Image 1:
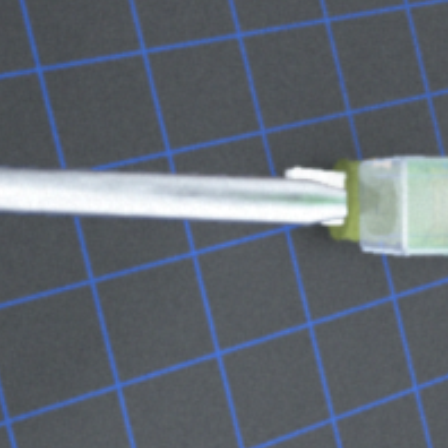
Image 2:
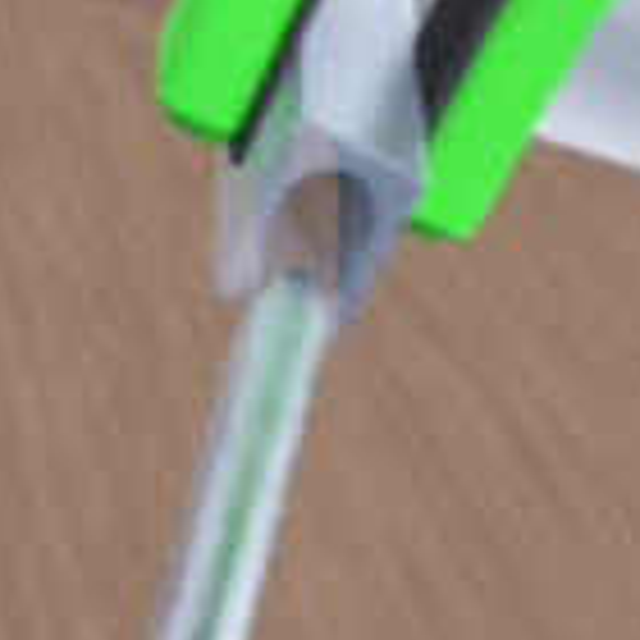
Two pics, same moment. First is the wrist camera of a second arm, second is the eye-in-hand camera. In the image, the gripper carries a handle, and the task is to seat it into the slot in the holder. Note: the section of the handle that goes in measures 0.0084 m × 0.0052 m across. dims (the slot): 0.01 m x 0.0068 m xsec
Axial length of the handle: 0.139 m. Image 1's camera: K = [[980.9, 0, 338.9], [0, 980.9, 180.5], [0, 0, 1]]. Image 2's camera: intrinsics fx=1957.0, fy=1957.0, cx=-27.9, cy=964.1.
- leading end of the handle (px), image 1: [345, 203]
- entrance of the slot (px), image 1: [379, 205]
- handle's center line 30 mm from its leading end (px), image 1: [73, 192]
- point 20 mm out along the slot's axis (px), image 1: [198, 207]
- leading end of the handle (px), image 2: [289, 297]
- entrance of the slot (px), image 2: [315, 238]
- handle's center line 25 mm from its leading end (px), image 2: [214, 570]
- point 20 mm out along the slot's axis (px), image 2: [315, 385]
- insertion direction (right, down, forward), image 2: [0.12, -0.71, 0.69]
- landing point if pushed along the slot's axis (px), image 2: [289, 278]
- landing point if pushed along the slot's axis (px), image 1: [368, 203]
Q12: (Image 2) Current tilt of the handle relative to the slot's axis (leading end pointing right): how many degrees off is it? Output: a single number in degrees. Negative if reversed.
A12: +10
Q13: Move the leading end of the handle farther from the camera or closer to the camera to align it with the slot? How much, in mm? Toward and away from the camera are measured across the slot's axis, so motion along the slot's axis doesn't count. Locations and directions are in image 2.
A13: closer, 2.8 mm
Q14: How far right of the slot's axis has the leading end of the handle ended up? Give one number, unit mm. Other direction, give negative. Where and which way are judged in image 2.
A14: -1.7
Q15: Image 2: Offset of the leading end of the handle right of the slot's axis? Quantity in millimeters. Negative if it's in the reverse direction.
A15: -1.7
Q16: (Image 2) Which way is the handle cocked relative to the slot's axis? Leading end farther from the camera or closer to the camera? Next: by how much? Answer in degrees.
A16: closer, 14°
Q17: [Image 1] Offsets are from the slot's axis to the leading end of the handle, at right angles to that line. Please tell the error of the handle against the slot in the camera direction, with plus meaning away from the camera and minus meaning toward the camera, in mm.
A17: +3.3 mm
